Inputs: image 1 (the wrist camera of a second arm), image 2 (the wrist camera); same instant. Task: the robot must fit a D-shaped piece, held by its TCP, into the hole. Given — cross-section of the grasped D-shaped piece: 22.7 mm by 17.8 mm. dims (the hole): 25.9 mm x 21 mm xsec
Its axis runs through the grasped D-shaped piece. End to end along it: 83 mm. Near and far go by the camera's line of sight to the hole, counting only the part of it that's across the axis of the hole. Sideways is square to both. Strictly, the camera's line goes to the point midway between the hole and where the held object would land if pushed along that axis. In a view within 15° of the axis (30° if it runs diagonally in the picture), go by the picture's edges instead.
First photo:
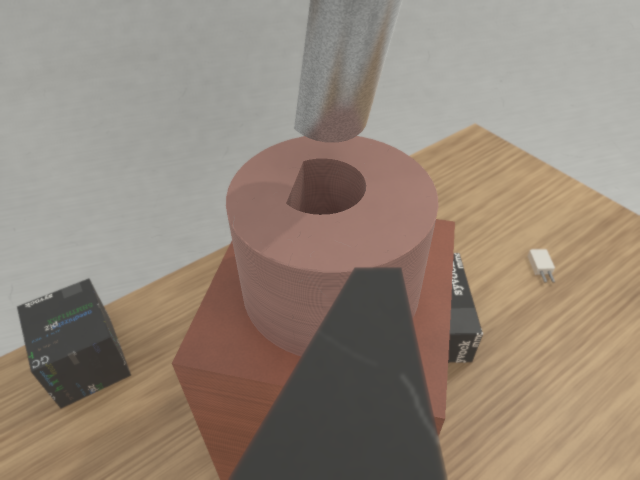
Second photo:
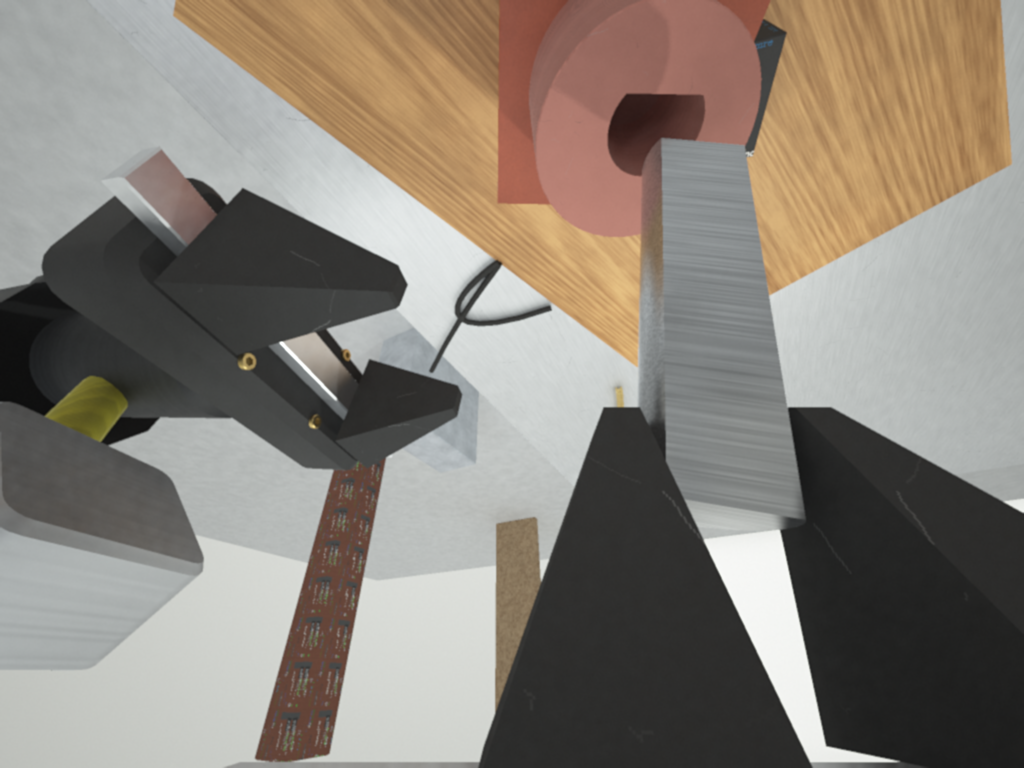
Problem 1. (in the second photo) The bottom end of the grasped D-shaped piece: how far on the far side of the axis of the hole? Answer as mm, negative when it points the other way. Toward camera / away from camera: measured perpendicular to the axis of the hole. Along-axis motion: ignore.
3.0

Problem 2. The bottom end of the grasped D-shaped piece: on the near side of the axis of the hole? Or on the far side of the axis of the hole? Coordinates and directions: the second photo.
Far side

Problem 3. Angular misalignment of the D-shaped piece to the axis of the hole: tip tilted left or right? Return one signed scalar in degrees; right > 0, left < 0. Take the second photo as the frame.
14

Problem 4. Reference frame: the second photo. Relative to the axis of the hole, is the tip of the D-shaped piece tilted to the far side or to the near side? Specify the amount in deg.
0°

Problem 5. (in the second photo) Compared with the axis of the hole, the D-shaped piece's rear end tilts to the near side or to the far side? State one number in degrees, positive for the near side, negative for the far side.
0
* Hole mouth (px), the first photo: (321, 184)
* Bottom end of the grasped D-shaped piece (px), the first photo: (326, 111)
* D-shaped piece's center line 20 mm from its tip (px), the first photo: (338, 46)
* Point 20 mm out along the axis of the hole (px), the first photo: (321, 125)
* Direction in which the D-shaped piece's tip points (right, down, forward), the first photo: [-0.13, 0.54, 0.83]
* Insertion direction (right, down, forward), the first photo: [0.01, 0.70, 0.71]
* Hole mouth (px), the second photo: (654, 128)
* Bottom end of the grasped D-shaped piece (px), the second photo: (690, 167)
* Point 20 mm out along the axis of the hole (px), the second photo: (674, 161)
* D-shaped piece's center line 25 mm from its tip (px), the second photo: (695, 241)
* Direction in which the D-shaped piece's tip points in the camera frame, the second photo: [0.17, -0.88, 0.43]
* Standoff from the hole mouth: 22.1 mm
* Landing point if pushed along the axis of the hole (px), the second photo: (667, 130)
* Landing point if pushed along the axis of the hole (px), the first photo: (326, 177)

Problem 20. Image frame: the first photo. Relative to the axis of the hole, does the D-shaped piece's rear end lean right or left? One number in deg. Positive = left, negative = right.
-8
